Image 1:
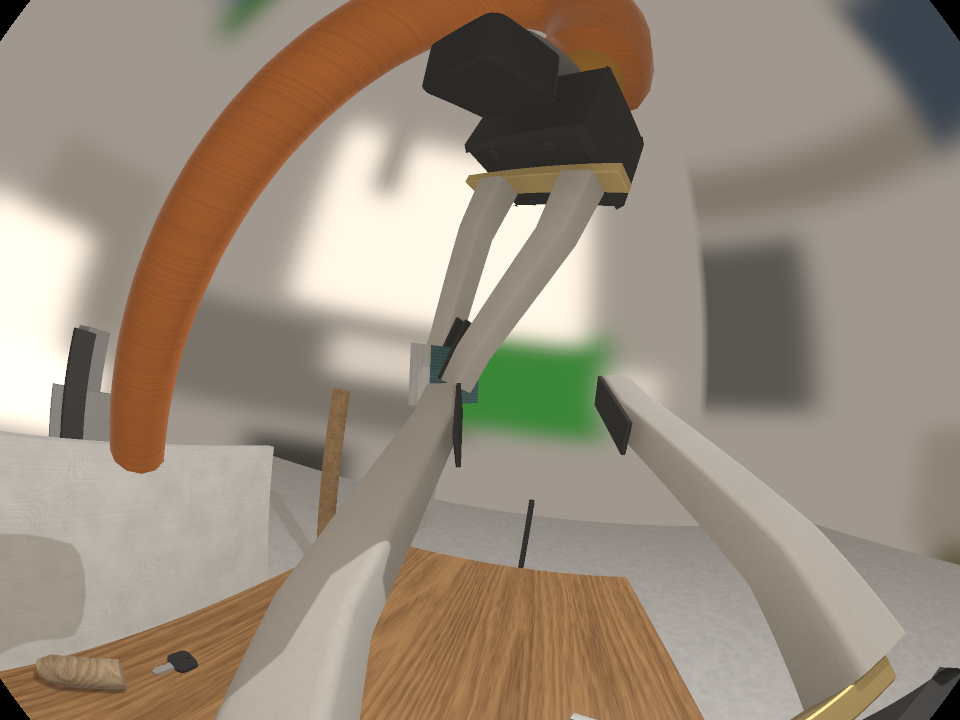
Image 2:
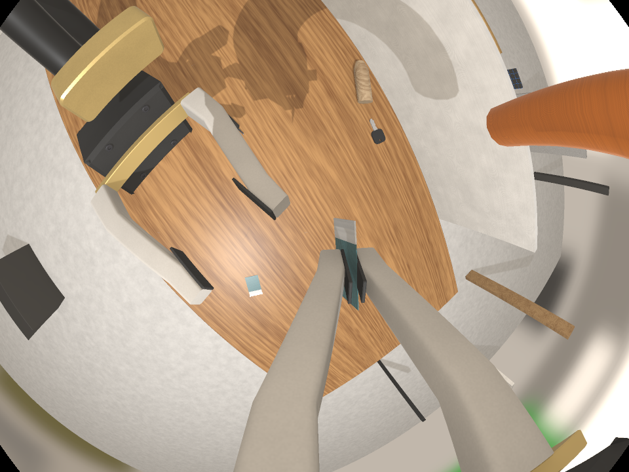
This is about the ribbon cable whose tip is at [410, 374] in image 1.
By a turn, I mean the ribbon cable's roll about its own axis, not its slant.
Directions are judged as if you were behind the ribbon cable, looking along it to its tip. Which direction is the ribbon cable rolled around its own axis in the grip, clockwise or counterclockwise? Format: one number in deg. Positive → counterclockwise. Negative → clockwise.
-15

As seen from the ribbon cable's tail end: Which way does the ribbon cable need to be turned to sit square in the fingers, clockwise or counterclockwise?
Counterclockwise
